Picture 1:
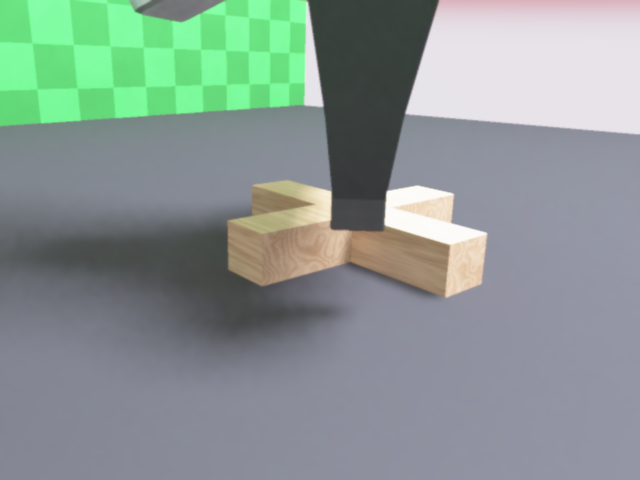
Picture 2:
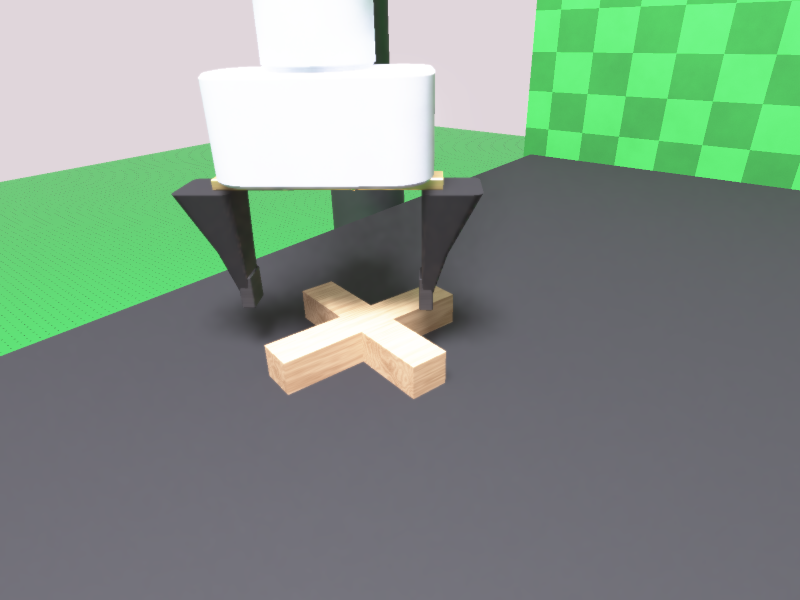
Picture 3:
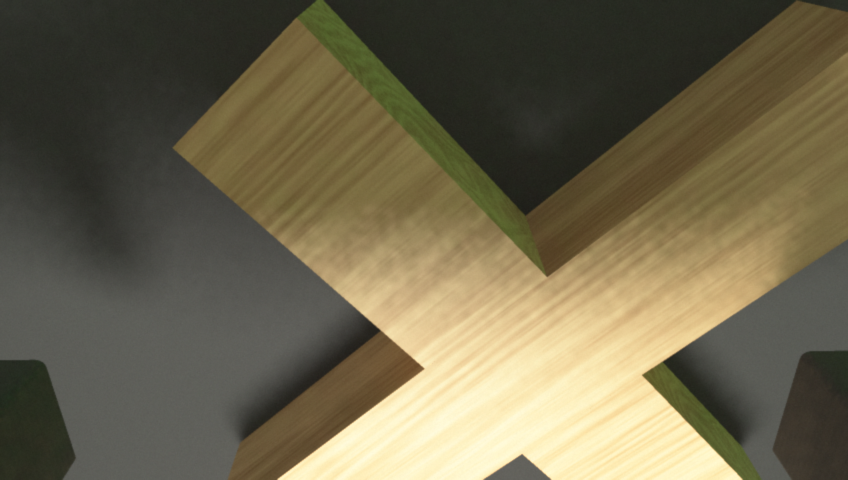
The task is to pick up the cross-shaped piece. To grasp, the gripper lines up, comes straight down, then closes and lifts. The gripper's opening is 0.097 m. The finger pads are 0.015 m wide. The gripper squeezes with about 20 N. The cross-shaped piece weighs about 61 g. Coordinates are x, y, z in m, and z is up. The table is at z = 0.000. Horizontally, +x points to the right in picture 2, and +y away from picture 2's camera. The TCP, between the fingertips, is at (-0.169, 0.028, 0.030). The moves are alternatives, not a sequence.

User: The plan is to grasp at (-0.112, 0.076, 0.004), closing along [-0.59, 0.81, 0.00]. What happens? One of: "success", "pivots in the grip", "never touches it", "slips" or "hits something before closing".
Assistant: success

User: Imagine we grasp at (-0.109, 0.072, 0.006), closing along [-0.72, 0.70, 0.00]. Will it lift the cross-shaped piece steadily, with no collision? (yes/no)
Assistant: yes

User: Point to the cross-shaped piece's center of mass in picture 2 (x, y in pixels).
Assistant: (367, 332)

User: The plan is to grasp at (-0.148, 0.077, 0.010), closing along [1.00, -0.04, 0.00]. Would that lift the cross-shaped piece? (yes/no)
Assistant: no

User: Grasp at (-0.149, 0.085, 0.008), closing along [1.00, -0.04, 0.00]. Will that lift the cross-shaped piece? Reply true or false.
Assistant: false

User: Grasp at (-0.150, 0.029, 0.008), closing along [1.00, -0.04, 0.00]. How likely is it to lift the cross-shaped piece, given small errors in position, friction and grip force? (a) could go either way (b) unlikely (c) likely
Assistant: c
